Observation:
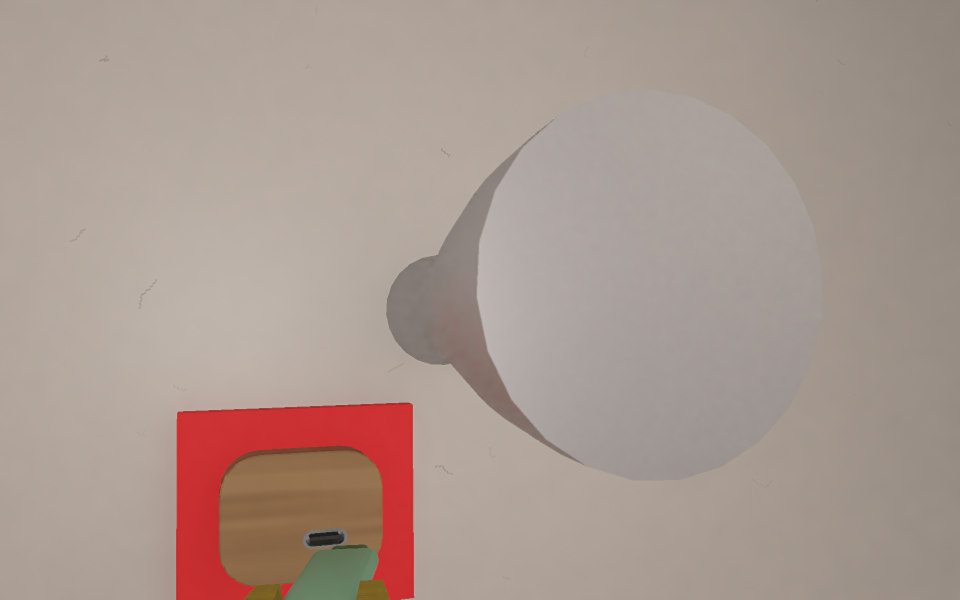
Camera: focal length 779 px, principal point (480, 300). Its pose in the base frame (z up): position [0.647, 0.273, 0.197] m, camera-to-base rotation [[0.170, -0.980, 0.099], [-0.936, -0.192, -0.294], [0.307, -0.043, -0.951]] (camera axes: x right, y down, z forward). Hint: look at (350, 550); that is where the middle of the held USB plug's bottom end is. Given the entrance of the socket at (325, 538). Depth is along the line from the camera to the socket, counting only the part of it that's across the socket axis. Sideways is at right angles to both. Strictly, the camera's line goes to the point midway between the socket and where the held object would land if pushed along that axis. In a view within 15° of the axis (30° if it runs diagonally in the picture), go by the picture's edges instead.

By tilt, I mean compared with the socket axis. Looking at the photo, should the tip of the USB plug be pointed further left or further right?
It should be pointed further left.

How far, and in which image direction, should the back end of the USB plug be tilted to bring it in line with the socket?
16° to the right

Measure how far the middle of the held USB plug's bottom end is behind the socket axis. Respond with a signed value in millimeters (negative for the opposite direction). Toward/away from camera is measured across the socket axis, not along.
2.5

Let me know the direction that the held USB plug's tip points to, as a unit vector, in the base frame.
[0.07, -0.29, -0.96]

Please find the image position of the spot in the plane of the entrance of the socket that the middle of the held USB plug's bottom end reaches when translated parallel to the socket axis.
(344, 539)

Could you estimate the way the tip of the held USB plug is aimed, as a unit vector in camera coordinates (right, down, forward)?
[-0.01, 0.03, 1.00]

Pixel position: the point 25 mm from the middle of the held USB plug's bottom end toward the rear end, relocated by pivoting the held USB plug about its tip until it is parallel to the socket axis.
(369, 585)

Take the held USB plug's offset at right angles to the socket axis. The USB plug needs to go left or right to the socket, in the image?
Left

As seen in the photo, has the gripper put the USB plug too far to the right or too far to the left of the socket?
It has put it too far to the right.

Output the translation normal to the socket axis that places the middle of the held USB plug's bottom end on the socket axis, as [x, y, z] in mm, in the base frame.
[-0.2, 4.3, 0.0]

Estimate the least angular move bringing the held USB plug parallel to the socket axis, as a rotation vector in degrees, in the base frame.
[17, 4, 0]

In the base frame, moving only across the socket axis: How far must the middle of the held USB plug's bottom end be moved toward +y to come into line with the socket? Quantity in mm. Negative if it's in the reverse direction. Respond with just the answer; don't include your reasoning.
4.3
